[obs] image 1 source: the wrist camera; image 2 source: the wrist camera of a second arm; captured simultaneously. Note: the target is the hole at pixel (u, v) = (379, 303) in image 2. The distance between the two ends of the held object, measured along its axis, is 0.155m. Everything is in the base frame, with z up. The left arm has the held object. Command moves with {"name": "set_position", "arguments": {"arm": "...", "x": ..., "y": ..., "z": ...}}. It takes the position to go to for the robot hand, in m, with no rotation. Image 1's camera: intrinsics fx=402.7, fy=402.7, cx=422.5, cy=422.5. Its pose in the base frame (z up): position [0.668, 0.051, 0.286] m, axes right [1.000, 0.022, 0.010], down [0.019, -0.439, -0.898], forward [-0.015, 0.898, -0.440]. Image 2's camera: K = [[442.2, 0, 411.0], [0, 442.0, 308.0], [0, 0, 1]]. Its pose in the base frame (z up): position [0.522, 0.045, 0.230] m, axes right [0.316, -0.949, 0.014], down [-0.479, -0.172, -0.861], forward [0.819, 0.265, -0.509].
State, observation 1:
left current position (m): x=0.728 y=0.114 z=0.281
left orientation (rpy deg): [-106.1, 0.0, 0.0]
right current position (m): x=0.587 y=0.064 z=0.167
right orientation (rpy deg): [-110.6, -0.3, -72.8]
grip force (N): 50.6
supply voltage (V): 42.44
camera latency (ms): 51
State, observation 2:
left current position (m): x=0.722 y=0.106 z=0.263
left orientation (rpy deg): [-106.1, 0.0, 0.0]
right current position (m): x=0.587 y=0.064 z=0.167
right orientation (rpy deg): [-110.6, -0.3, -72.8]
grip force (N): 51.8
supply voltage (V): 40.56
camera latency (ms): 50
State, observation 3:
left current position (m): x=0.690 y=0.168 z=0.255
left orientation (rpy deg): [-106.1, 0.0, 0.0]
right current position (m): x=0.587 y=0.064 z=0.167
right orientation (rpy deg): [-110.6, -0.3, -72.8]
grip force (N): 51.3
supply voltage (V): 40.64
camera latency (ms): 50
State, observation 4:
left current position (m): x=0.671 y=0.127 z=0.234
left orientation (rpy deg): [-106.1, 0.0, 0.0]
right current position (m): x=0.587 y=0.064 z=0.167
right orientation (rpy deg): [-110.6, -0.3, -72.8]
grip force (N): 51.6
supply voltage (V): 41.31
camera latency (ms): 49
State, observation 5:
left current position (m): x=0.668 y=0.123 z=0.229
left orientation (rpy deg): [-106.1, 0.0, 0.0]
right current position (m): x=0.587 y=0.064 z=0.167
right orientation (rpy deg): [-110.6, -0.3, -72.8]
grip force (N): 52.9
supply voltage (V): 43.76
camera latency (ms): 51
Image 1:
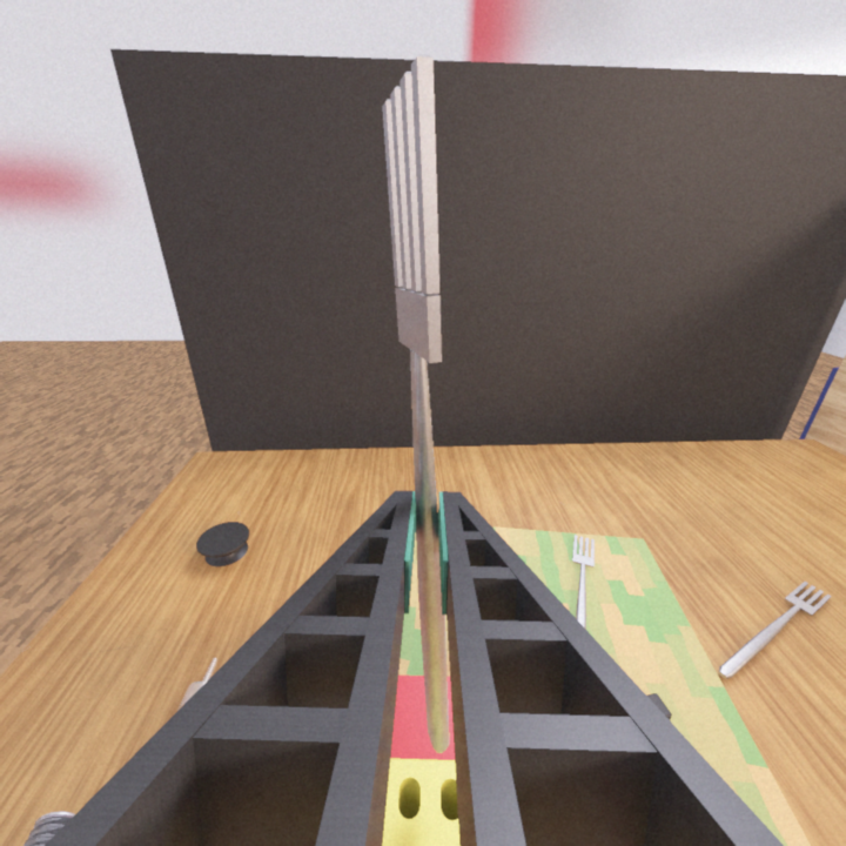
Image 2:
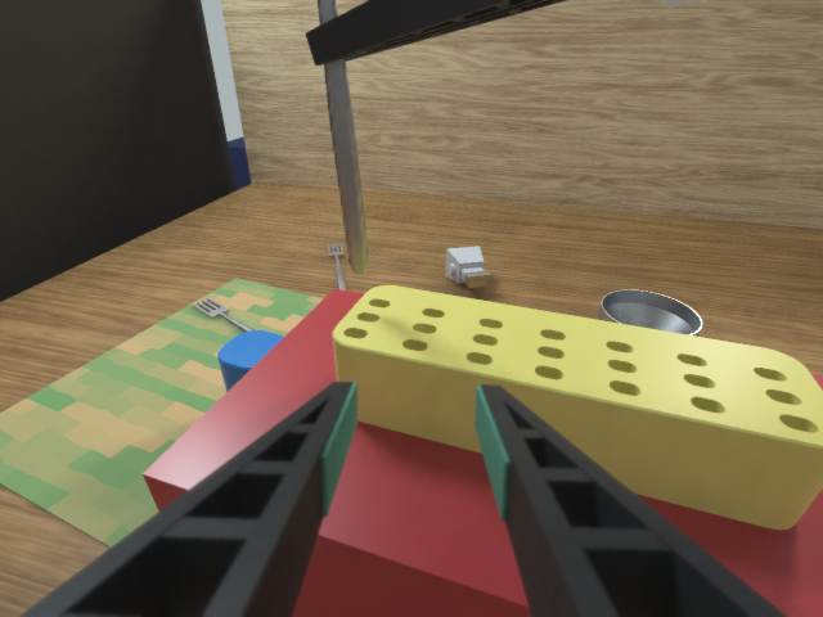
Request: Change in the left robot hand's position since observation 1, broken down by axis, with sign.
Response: x=-0.060 y=0.009 z=-0.052
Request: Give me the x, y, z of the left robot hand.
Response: x=0.668 y=0.123 z=0.229
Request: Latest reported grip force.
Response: 52.9 N
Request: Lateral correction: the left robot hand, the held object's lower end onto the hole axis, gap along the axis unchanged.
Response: {"name": "set_position", "arguments": {"arm": "left", "x": 0.672, "y": 0.117, "z": 0.229}}
